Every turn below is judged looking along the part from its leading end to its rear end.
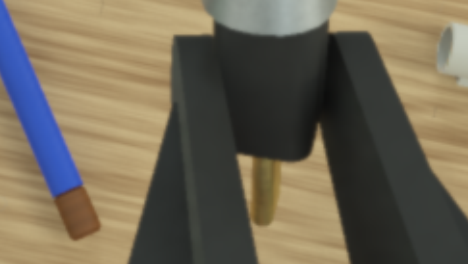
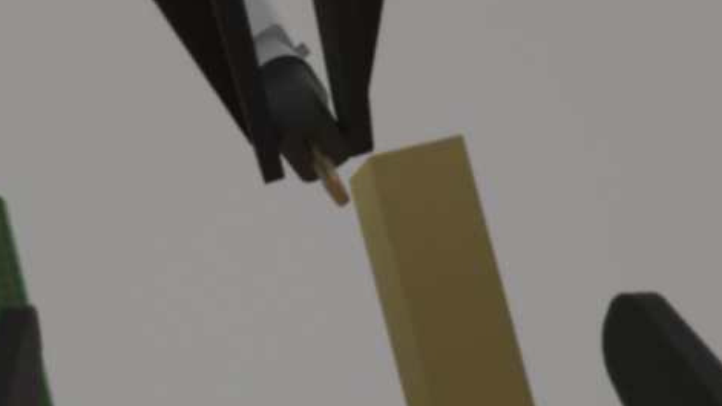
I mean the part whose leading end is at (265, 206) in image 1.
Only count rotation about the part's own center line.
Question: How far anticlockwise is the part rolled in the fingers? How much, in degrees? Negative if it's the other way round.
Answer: +19
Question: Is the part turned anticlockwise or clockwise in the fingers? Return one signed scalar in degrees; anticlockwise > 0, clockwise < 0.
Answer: +19
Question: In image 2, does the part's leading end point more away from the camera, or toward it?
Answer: Toward
